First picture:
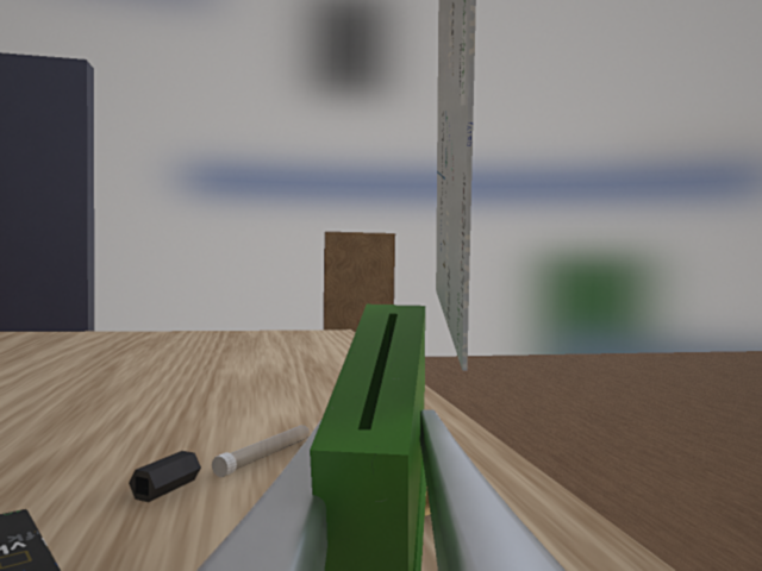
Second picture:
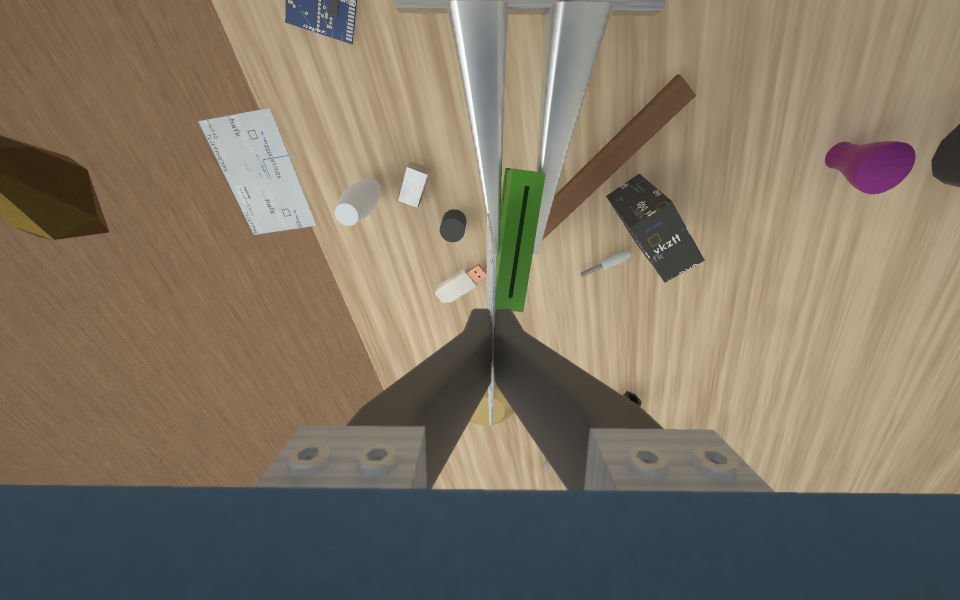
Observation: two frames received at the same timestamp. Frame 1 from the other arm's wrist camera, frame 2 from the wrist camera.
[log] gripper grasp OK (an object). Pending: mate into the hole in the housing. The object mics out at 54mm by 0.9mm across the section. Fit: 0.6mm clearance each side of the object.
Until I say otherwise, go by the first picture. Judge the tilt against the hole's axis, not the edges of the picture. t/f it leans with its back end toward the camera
false
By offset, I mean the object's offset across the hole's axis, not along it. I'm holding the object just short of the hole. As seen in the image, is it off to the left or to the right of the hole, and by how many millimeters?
To the right, 14.3 mm
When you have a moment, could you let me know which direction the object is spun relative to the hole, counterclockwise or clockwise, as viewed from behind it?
Counterclockwise
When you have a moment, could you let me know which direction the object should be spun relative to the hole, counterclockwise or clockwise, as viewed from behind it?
Clockwise
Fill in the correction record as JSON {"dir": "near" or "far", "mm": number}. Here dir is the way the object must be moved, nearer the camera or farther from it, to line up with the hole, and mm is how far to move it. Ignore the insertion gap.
{"dir": "near", "mm": 12.7}
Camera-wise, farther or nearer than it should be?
Farther
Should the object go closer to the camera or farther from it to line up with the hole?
Closer
